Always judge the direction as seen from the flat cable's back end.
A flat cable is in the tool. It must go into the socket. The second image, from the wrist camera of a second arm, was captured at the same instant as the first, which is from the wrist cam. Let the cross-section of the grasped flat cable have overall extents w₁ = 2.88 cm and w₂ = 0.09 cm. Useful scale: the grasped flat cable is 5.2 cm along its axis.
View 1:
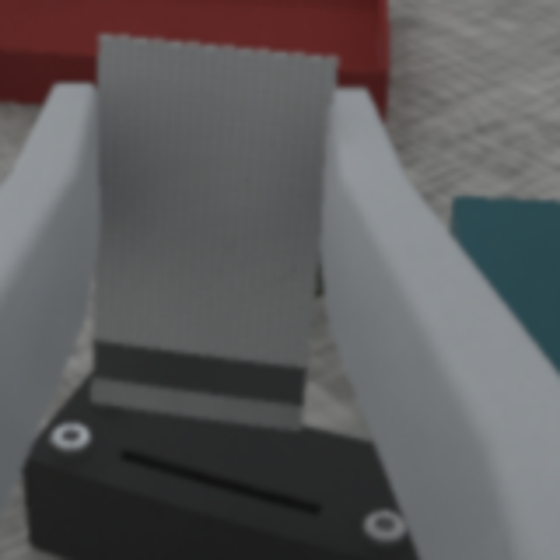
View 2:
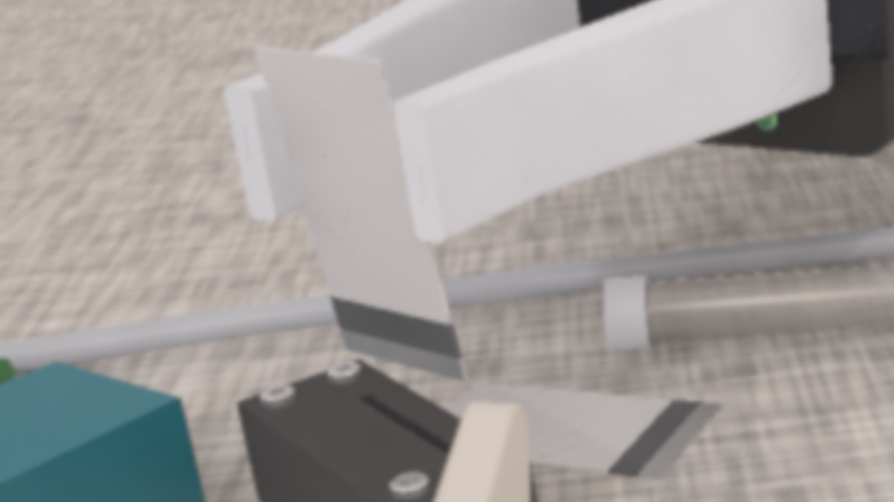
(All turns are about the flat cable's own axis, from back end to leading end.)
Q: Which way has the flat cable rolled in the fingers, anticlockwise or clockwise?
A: clockwise
